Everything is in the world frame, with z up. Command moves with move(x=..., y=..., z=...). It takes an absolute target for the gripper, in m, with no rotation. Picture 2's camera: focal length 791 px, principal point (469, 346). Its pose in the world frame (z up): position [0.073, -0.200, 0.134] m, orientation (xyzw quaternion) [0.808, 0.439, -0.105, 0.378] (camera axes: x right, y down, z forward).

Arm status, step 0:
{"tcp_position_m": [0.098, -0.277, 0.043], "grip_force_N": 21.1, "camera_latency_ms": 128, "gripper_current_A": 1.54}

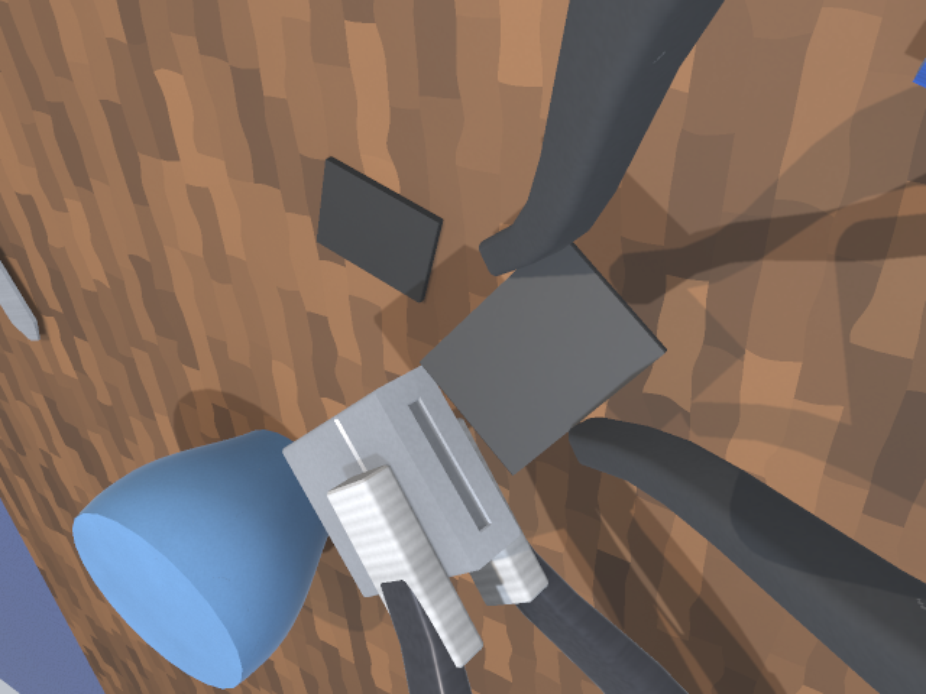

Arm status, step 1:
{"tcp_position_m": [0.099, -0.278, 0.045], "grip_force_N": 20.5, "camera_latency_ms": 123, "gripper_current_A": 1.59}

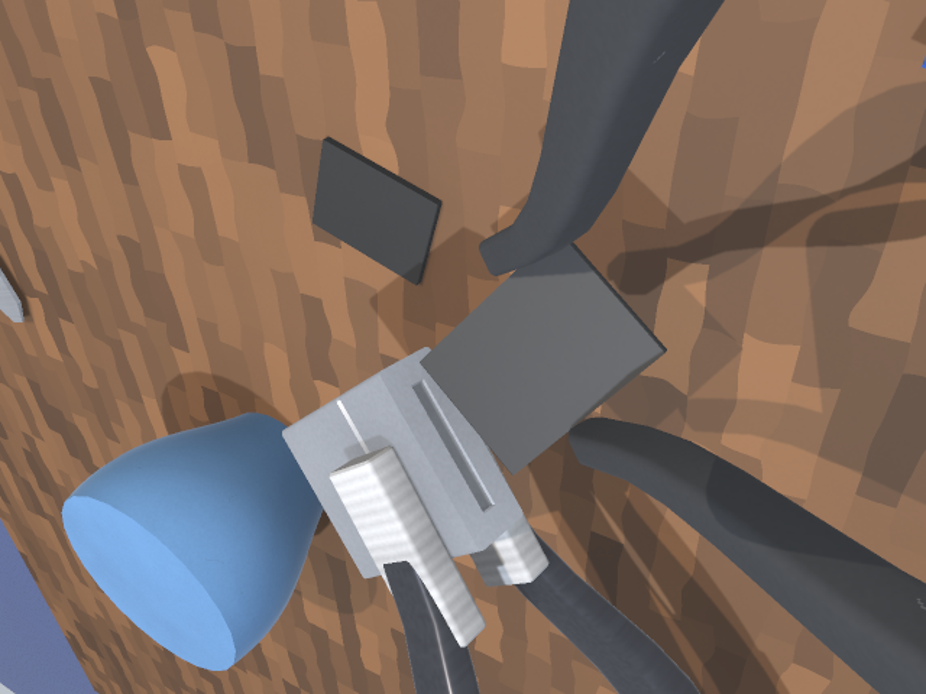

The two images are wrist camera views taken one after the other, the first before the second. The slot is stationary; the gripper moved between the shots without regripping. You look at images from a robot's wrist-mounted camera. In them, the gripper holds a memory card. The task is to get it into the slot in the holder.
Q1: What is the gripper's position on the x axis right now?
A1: 0.099
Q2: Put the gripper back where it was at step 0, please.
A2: move(x=0.098, y=-0.277, z=0.043)
